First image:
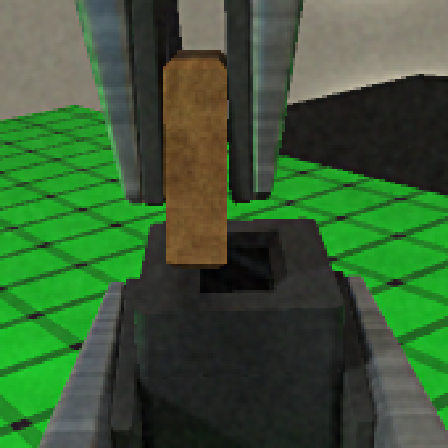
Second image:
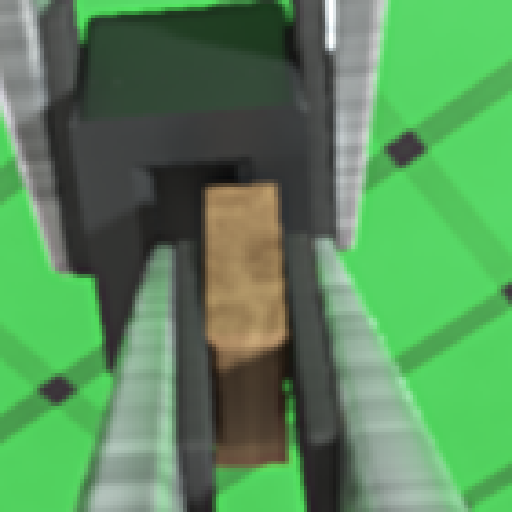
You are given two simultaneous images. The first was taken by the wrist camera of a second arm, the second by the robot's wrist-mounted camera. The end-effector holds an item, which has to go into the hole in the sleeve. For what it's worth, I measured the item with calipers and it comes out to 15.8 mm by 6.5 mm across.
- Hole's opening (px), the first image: (235, 259)
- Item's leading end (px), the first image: (198, 250)
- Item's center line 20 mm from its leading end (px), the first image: (197, 77)
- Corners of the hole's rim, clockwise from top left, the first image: (200, 236), (267, 234), (276, 285), (198, 287)
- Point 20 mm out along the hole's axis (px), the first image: (231, 90)
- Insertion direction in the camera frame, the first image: [0.02, 0.93, 0.37]
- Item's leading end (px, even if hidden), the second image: (244, 247)
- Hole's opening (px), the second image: (200, 252)
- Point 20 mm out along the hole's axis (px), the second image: (205, 382)
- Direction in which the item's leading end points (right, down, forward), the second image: [-0.01, -0.62, 0.79]
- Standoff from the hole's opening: 1.7 mm
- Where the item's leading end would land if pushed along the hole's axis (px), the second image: (243, 237)
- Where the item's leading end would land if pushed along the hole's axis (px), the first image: (199, 264)
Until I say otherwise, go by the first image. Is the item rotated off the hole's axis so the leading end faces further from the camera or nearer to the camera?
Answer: Nearer
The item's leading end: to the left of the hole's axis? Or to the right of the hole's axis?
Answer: Left
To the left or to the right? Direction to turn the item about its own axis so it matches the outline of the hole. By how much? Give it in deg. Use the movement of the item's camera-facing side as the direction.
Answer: Right, 1.1°
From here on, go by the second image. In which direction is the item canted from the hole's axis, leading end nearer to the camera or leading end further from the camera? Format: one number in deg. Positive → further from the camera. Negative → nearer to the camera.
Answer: -3.5
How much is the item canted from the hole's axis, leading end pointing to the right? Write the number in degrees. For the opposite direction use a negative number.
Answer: 1.6
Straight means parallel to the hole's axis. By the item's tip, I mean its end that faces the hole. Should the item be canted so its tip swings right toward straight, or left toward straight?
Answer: Left
